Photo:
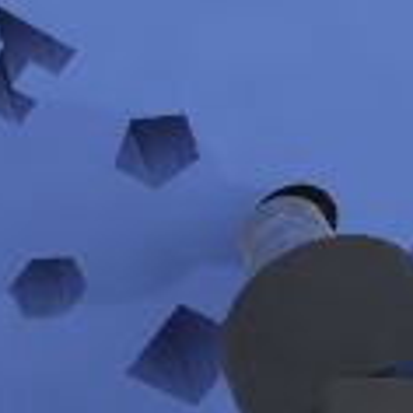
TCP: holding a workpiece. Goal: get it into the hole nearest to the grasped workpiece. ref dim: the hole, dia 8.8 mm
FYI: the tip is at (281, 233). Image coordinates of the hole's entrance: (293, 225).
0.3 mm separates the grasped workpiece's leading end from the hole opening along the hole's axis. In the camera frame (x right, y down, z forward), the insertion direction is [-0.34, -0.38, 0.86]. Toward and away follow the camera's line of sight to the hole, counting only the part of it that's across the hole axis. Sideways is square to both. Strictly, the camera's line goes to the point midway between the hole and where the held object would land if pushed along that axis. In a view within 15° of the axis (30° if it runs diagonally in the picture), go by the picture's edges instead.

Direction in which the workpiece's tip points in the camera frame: [-0.34, -0.41, 0.85]
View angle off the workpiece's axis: 38°
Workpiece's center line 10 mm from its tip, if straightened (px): (312, 293)
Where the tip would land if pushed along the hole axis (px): (280, 231)

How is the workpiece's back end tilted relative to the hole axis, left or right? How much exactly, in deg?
1° left

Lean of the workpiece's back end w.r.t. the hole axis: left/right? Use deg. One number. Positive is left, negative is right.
1

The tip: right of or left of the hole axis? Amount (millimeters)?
1.3 mm left

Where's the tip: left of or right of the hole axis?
Left

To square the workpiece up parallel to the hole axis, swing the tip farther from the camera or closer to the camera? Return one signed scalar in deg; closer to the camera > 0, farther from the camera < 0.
-2
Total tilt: 2°
